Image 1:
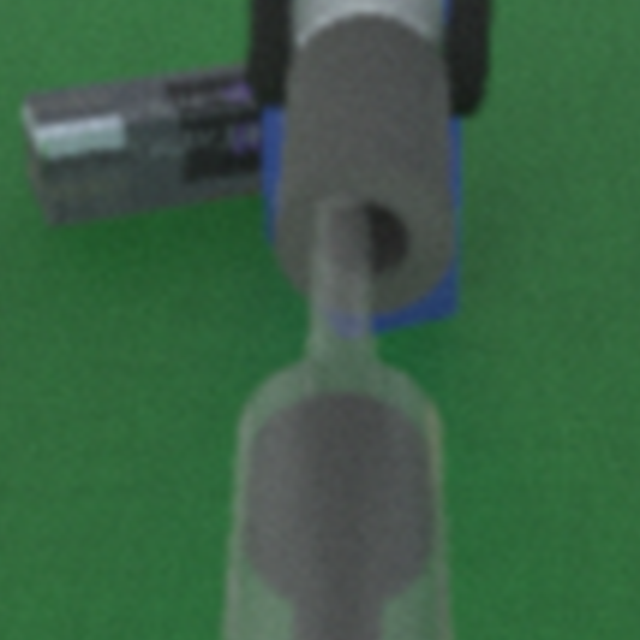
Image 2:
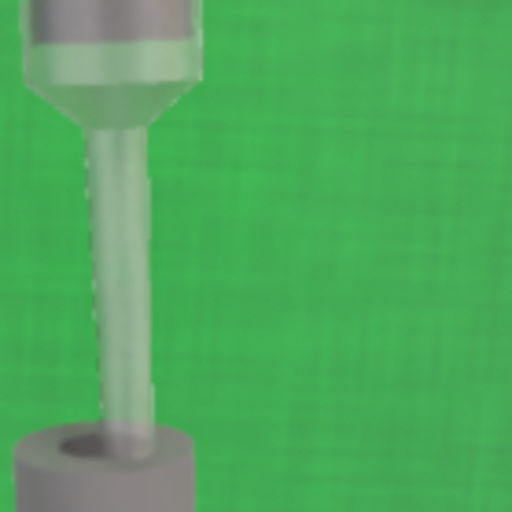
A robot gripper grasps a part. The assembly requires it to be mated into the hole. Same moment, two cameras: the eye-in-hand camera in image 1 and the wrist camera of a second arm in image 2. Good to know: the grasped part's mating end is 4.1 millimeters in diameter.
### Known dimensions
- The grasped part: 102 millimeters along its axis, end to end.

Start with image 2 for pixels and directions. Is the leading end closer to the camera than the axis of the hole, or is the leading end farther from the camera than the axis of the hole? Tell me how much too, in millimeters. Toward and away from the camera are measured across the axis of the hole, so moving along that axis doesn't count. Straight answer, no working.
Closer, 2 mm

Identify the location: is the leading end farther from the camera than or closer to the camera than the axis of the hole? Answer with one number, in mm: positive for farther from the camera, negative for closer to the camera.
-2
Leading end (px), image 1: (342, 214)
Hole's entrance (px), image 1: (365, 240)
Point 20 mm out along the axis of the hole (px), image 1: (362, 422)
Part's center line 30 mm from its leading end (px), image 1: (339, 503)
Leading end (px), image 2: (128, 451)
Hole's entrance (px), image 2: (103, 445)
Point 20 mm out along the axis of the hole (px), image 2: (94, 148)
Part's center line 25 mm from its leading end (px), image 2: (113, 69)
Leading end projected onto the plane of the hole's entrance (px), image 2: (128, 454)
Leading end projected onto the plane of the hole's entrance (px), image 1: (342, 212)
